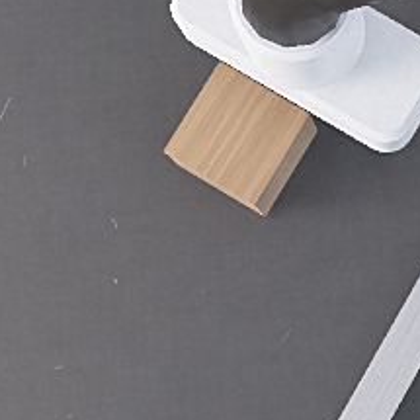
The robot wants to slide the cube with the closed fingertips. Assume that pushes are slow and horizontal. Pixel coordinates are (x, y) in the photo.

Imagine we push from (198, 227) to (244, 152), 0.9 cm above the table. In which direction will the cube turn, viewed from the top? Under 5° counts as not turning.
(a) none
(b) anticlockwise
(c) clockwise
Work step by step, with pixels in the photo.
In the photo, it goes mostly up.
The center of mass is at (243, 140). Projected to the push's height, it's at (247, 146).
The push's line passes through the center of mass.
Pushing up, through the center of mass, slides it with almost no turn.
Answer: a
